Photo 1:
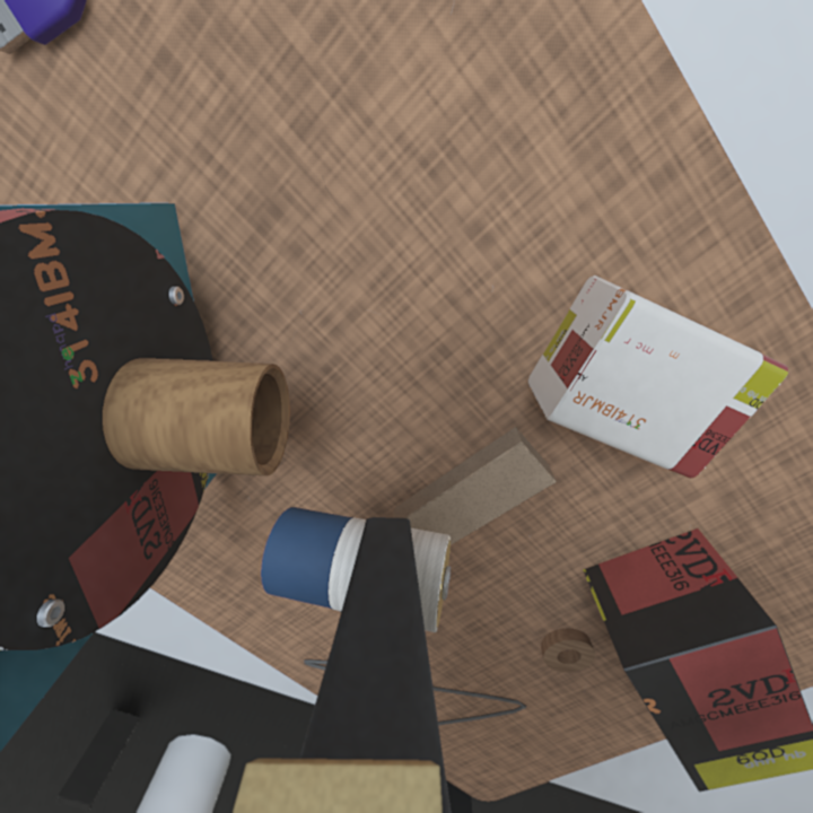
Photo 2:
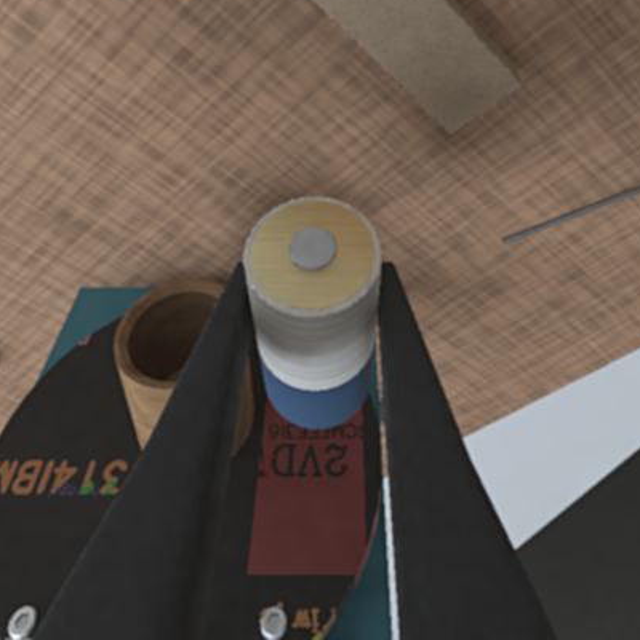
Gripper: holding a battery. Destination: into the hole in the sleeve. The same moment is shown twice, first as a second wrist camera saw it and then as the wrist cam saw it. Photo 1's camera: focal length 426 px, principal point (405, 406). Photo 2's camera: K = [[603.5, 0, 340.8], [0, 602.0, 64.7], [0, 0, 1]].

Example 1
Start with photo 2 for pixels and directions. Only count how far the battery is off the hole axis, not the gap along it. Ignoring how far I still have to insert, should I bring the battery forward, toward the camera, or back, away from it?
I should bring it back.
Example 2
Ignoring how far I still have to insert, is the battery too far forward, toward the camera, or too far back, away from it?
It's too far forward.
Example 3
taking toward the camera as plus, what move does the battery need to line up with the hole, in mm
-22.9 mm
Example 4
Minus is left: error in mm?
32.7 mm
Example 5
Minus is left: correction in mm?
-32.7 mm
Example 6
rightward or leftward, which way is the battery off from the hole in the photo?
rightward
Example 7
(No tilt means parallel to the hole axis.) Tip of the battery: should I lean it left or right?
Left.
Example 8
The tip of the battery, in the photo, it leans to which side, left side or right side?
right
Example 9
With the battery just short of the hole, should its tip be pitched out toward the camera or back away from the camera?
Out toward the camera
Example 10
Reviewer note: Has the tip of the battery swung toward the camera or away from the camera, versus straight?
The tip has swung 10° away from the camera.
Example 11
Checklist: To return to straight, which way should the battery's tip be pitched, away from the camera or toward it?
The tip should be pitched 10° toward the camera.
